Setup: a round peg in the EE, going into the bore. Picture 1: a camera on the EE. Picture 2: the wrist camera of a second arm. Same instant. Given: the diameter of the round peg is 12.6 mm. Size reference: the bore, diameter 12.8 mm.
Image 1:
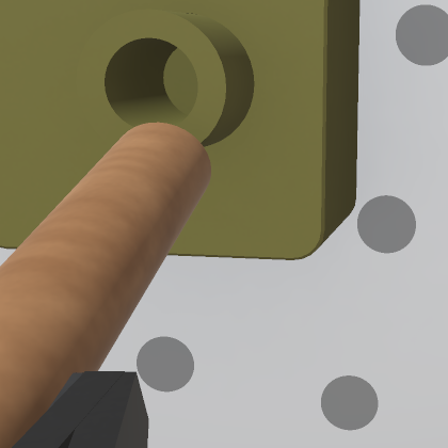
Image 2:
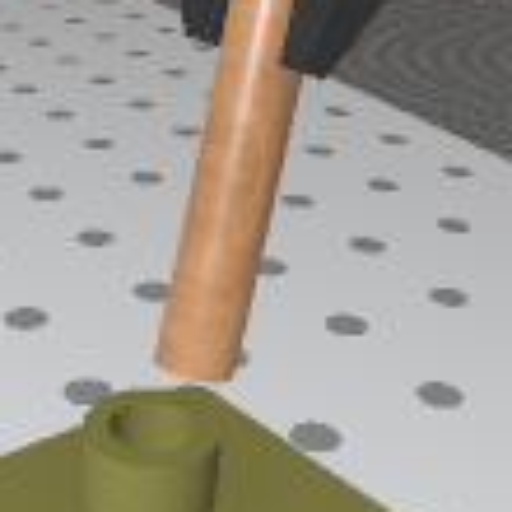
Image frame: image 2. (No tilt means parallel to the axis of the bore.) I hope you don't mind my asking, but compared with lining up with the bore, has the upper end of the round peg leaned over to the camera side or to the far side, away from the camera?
Far side
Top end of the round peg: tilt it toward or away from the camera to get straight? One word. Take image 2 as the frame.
toward
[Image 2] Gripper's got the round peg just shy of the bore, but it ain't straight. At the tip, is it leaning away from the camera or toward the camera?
Toward
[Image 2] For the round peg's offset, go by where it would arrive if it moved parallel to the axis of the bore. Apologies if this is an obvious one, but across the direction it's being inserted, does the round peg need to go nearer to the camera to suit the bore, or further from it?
nearer
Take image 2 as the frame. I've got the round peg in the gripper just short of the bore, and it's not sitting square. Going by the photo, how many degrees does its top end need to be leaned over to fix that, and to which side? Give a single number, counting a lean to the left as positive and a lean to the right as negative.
8.5°
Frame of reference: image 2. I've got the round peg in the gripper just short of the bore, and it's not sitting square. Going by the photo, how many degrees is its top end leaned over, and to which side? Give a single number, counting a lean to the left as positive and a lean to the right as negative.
-8.5°
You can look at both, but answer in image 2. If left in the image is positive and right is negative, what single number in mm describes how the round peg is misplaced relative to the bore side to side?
-5.6 mm
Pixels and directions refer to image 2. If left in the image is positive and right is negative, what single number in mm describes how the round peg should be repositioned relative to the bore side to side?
+5.6 mm
